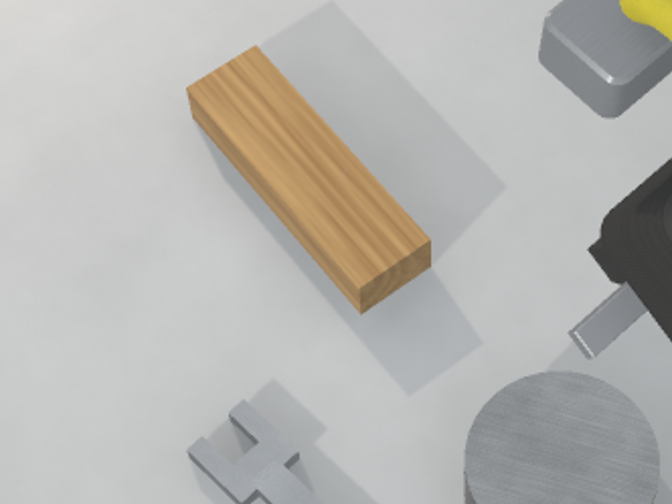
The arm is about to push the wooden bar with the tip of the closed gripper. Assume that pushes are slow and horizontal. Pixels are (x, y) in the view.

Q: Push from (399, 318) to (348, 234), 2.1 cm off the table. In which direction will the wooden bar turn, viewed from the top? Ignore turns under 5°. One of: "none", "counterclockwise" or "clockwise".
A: none
